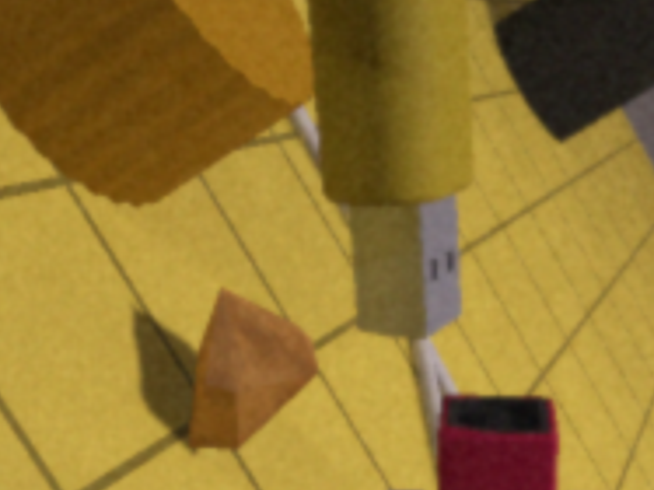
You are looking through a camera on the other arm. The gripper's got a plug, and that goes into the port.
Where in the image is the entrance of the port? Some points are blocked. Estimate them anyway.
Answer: (498, 413)

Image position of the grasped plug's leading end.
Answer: (407, 325)

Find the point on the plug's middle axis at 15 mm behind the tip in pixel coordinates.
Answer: (397, 157)

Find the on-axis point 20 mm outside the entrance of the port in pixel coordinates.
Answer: (504, 196)

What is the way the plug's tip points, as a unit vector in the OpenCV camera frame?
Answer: [0.03, 0.94, 0.34]

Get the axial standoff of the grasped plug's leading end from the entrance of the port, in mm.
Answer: 8.1

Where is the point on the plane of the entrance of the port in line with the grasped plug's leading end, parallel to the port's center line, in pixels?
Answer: (407, 410)

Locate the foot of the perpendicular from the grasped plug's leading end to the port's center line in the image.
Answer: (500, 329)

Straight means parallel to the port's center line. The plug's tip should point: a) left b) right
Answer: a

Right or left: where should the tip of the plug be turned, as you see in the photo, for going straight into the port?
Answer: left

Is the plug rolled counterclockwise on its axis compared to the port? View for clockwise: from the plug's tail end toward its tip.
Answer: No

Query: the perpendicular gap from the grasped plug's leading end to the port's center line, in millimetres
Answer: 8.4

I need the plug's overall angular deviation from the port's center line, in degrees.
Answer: 4
